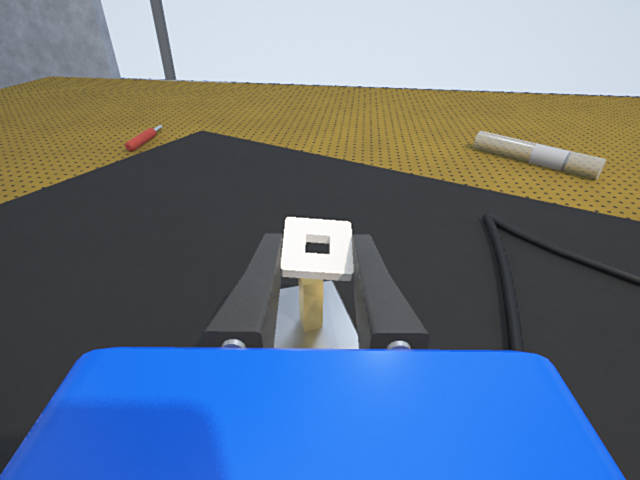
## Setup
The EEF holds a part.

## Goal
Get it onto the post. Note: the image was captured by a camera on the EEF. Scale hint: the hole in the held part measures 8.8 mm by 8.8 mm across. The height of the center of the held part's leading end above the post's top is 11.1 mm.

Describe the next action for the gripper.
Swing the part's upper end 4° left and 15° away from the camera, pivoting on its bottom. Turn it 16° counterclockwise, as seen from its upper end. Move the part 2.1 mm left. Then slide it straight on.
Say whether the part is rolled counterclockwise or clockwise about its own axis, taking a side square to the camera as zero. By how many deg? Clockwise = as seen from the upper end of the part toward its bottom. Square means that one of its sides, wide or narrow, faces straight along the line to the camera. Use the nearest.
Counterclockwise, 5°
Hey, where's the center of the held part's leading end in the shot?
(316, 252)
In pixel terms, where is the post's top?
(310, 277)
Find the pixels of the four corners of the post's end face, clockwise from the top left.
(298, 272), (318, 269), (323, 281), (303, 285)
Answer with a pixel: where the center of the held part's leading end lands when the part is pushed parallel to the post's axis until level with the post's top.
(316, 276)
